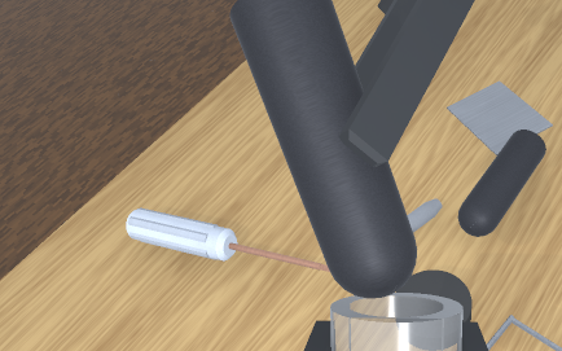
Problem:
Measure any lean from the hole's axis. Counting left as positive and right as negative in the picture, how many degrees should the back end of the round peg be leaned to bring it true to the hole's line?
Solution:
-20°
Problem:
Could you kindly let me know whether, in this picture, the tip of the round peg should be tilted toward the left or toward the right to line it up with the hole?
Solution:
The tip should be tilted toward the left.
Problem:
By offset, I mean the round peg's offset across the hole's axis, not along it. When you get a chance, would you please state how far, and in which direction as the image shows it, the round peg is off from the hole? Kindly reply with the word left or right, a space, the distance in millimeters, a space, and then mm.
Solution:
left 2.6 mm
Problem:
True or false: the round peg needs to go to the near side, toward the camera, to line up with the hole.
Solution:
False
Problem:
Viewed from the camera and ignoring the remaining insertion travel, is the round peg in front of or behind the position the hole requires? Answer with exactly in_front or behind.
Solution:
in_front
